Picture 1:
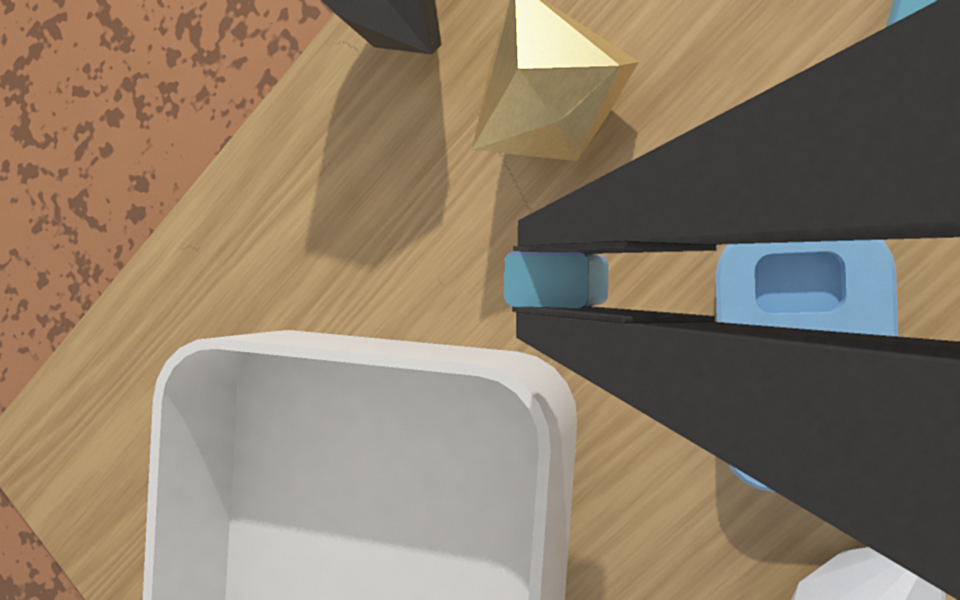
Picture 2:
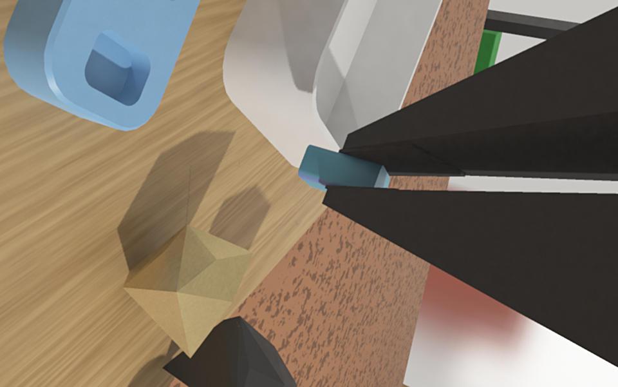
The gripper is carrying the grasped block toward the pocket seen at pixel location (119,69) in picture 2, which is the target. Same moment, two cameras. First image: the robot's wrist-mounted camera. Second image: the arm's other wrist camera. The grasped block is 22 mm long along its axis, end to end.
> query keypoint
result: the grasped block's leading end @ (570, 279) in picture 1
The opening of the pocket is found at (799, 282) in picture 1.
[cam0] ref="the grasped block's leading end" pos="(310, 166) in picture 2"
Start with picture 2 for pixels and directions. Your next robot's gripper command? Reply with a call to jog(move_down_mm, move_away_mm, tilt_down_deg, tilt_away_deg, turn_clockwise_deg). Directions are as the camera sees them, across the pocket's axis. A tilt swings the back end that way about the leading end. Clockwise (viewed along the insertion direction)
jog(-10.2, -43.6, 0, -2, -3)
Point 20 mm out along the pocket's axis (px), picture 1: (809, 282)
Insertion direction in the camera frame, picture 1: [0.28, -0.02, 0.96]
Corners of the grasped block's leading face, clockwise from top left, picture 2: (308, 142), (323, 158), (311, 188), (296, 174)
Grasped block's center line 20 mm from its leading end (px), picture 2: (375, 186)
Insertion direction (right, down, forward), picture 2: [-0.88, -0.29, 0.39]
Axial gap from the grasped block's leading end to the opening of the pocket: 34.4 mm
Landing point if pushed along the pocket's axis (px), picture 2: (213, 136)
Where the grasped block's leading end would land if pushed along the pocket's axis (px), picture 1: (595, 280)
